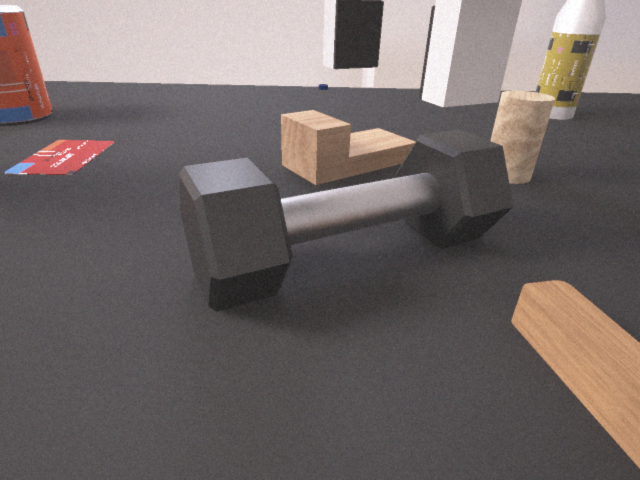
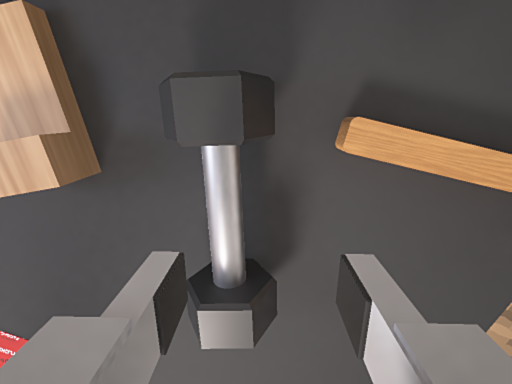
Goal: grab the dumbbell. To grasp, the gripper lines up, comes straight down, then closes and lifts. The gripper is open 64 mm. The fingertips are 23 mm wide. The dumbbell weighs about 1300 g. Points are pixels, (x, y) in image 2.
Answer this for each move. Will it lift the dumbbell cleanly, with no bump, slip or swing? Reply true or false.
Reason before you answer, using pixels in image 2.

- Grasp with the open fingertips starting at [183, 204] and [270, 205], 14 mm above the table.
Way in: clear.
The fingers overlap it by 28 mm from their tips.
Width at the pads: 24 mm
Once gripped, the pads press on it head-on.
Weight: about 1300 g
Center of mass: [225, 215], 2 mm horizontally from the middle of where it's gripped
The pads can hold that.
Answer: true
